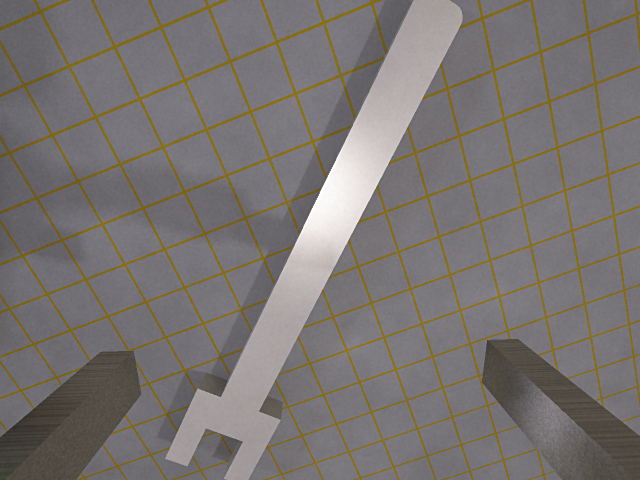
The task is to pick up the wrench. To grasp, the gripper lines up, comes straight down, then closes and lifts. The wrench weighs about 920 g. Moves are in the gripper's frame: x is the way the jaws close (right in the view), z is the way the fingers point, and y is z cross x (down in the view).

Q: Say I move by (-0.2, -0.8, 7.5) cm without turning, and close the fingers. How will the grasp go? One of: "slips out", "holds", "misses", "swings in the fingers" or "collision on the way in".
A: swings in the fingers
